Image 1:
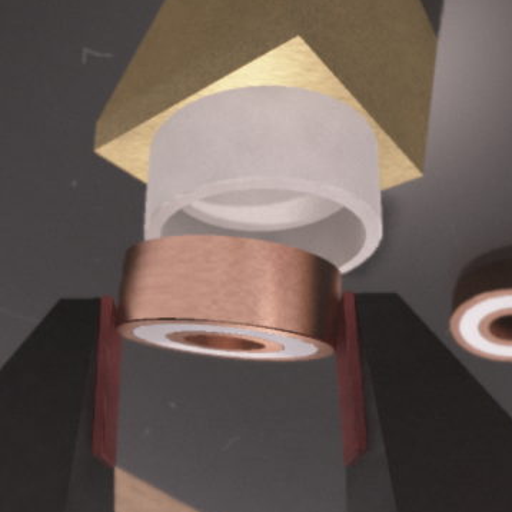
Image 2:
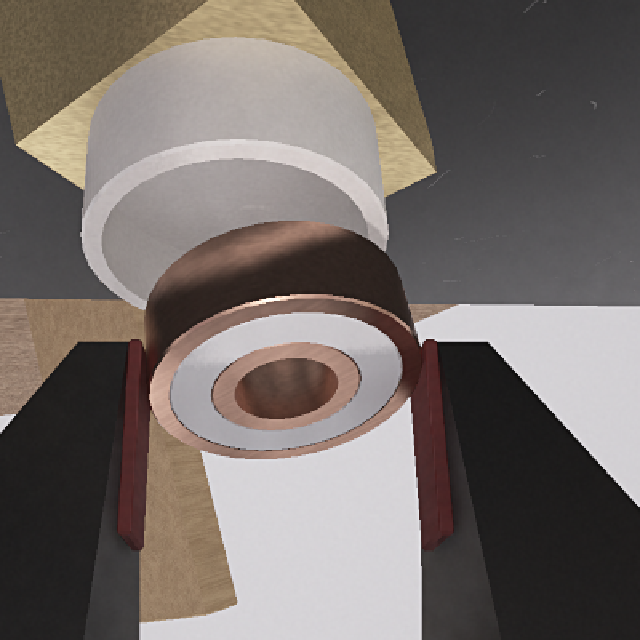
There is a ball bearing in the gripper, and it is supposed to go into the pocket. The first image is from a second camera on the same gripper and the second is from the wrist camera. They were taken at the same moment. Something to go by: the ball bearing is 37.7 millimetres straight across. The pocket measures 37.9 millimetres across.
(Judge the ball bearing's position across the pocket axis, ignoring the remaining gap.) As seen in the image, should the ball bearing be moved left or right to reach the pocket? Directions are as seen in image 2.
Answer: Left
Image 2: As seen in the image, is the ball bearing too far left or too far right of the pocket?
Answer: Too far right
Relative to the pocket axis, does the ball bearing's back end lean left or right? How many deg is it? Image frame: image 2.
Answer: Right, 5.0°
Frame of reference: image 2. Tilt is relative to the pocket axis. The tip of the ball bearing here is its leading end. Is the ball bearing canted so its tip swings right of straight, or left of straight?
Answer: Left
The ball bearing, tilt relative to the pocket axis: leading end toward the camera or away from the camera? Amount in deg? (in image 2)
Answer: Away, 9.2°
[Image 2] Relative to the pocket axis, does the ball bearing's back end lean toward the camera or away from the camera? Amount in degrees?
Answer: Toward, 9.2°
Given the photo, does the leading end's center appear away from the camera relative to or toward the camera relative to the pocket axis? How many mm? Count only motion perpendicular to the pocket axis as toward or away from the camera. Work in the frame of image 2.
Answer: Away, 5 mm
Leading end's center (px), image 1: (231, 271)
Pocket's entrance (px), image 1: (261, 243)
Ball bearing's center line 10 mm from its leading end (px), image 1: (226, 327)
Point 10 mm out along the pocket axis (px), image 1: (261, 293)
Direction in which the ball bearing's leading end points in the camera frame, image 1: [0.10, -0.99, 0.13]
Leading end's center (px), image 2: (274, 319)
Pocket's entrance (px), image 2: (235, 252)
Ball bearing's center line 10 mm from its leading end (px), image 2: (283, 374)
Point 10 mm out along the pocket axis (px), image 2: (237, 312)
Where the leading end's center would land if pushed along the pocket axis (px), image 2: (272, 272)
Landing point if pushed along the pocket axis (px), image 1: (232, 229)
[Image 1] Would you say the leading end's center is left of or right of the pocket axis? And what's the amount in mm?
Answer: Left, 5 mm
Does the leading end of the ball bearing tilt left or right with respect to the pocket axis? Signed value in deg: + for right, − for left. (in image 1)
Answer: +4.9
